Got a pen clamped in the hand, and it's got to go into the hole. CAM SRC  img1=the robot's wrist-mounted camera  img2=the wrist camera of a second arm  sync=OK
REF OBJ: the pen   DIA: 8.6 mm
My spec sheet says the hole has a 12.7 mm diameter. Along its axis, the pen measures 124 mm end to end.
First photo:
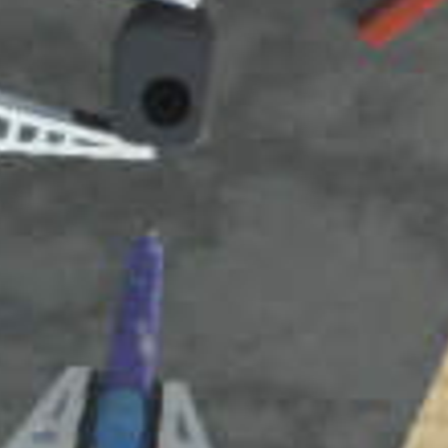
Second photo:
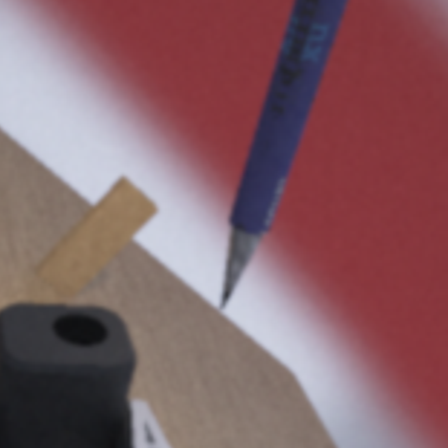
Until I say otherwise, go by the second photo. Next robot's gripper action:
Shift the pen 29.0 mm left and 8.7 mm to the near side. Then guide it straight in.
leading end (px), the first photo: (148, 229)
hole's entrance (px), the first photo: (166, 102)
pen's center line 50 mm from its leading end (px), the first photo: (139, 292)
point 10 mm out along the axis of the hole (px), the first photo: (165, 109)
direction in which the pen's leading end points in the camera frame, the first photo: [0.03, -0.44, 0.90]
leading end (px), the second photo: (222, 308)
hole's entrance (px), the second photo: (80, 329)
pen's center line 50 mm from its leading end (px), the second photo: (298, 69)
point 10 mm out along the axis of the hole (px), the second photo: (87, 290)
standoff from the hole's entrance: 8.1 mm
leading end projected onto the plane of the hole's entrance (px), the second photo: (212, 339)
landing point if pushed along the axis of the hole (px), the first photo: (150, 220)
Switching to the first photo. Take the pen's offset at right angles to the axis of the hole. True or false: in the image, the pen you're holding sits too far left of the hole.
True
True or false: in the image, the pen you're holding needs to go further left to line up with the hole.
False
